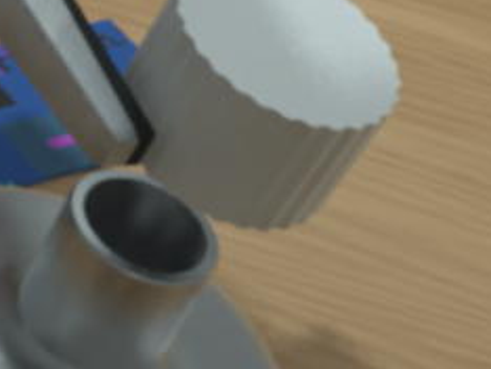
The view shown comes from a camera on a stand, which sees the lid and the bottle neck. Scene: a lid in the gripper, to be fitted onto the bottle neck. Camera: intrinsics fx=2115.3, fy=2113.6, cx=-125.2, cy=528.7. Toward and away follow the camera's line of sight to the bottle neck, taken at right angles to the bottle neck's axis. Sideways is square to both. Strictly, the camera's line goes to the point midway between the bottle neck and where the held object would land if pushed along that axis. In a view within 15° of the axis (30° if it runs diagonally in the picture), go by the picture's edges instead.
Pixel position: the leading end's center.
(221, 141)
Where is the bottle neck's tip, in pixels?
(145, 224)
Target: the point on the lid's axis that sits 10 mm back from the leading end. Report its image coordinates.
(264, 76)
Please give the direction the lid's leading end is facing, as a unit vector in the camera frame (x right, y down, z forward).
[-0.34, 0.57, 0.75]
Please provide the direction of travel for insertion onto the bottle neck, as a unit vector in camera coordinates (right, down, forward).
[-0.31, 0.61, 0.72]
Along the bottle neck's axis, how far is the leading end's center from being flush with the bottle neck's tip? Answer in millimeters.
16.3 mm
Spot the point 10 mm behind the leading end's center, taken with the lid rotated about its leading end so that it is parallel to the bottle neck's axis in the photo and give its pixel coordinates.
(261, 72)
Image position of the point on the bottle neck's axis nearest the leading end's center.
(205, 119)
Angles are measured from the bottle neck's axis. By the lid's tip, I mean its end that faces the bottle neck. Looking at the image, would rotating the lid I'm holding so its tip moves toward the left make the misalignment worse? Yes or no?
Yes
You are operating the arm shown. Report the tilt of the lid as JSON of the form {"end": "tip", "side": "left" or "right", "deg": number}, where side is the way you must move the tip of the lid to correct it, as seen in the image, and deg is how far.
{"end": "tip", "side": "right", "deg": 3}
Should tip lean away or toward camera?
toward
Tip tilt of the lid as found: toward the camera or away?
As found, the tip is tilted 2° away from the camera.
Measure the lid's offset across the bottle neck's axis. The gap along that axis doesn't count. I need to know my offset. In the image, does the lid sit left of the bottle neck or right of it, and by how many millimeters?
Right of it, 2.8 mm
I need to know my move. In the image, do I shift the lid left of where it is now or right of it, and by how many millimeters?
Left of it, 2.8 mm
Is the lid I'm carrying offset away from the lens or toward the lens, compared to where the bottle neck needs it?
It's offset toward the lens.
